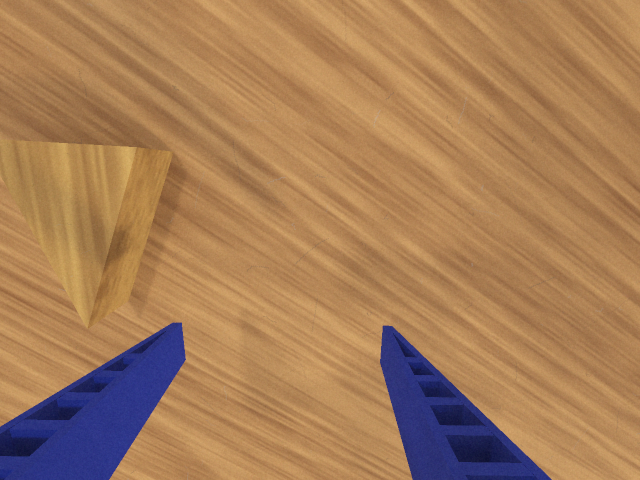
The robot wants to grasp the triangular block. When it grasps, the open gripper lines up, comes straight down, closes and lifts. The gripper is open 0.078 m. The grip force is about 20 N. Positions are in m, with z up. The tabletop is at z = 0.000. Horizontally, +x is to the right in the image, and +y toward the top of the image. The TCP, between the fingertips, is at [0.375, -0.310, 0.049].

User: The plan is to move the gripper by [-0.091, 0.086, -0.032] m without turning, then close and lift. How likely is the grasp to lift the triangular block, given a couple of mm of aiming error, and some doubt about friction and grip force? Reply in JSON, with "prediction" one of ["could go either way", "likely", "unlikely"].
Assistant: {"prediction": "could go either way"}
